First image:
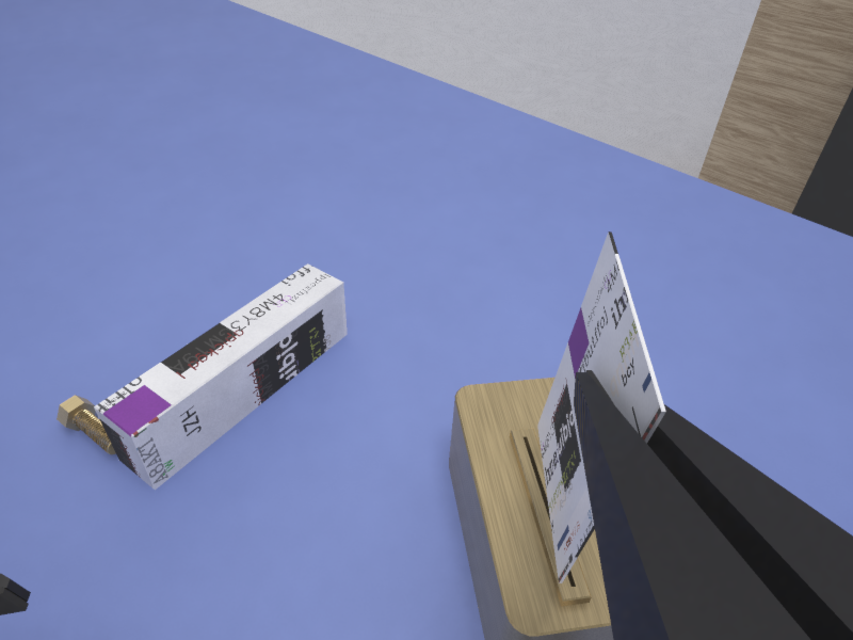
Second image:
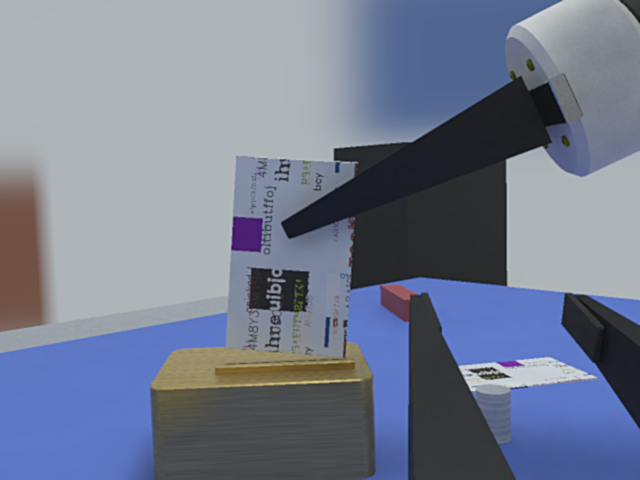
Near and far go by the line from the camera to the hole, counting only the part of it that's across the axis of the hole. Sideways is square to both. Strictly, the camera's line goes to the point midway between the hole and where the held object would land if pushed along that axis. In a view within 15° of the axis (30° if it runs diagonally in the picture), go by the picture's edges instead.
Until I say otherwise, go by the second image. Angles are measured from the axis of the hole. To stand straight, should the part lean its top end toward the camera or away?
toward
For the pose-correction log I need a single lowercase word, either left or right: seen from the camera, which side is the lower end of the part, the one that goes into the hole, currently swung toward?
left
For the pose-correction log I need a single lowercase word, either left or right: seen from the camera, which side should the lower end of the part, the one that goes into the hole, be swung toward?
right
